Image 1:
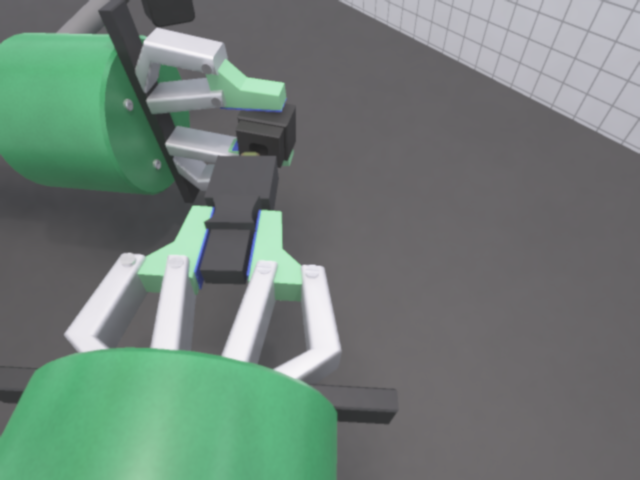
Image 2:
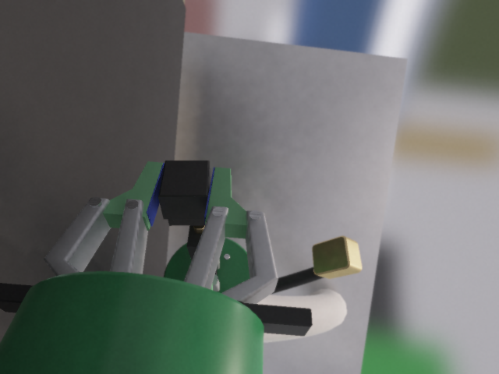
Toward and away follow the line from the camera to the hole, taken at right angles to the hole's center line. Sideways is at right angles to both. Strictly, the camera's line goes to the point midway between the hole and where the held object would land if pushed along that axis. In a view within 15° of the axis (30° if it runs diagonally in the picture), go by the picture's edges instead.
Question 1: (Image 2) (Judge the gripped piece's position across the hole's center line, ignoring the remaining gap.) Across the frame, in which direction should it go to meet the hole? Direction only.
left

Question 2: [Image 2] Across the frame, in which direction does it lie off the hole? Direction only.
right

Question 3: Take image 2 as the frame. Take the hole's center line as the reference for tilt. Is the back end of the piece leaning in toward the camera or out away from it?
away

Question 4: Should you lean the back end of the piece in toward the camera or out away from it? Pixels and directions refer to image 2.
toward
